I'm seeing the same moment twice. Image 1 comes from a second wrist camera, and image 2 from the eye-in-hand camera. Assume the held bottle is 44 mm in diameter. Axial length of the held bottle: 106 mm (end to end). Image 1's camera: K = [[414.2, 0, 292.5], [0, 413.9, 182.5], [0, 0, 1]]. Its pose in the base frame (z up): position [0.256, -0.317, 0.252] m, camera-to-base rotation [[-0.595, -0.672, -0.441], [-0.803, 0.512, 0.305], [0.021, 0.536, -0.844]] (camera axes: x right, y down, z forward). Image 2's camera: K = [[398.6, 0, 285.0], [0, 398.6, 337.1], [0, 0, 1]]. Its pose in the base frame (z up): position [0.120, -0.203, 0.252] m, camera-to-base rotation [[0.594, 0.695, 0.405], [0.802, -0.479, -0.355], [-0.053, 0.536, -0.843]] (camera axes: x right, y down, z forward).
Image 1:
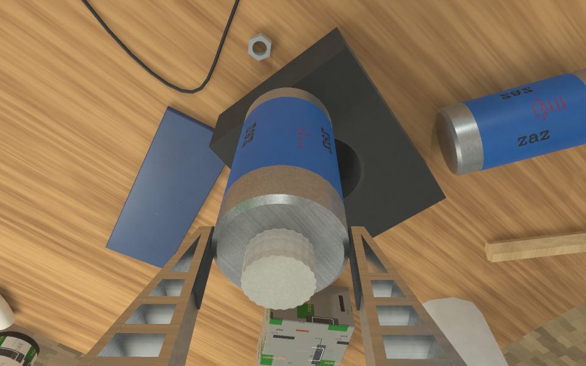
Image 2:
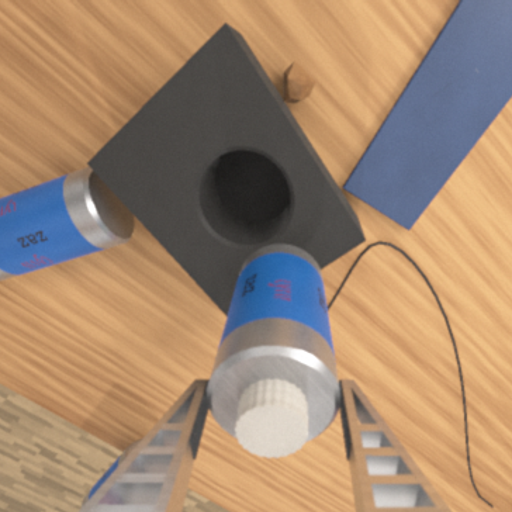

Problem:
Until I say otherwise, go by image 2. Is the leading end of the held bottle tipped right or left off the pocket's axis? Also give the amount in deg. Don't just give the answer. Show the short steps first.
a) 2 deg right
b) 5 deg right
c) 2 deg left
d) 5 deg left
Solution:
Leading end at [280, 283]
50 mm back along its center line: [277, 333]
If it were straight, that would be at [273, 333]
The difference has a component of 4.2 px right
At about 2.38 px/mm, that's 4.2 / 2.38 = 1.8 mm
Its back end leans asin(1.8 / 50) = 2° that way, so its leading end points left
Final answer: c

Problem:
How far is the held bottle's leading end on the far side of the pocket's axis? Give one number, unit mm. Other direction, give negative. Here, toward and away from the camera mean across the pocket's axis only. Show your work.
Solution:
Image 2: leading end at [280, 283], pocket at [244, 201]
Image 1: leading end at [288, 128], pocket at [321, 175]
Let g be the gap along the axis, d the offset away from image 2's camera, and s the offset to the right in image 2
s ≈ 30.0 mm
In image 2 it looks 25.0 mm out along the axis: 0.28 g + 0.93 d - 0.24 s = 25.0
In image 1 it looks -26.0 mm out along the axis: 0.53 g - 0.76 d - 0.39 s = -26.0
Solving: g = 15.8 mm, d = 29.9 mm
Final answer: 29.9

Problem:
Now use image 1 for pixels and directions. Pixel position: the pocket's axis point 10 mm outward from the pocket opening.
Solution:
[322, 184]

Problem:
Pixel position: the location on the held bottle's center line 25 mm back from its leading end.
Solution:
[286, 151]

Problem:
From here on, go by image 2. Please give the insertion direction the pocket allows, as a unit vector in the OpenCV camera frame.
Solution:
[0.05, -0.54, 0.84]

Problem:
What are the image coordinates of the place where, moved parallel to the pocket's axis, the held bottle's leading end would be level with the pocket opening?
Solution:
[282, 271]

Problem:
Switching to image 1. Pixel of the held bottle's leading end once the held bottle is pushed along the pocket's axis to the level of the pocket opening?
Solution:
[287, 115]
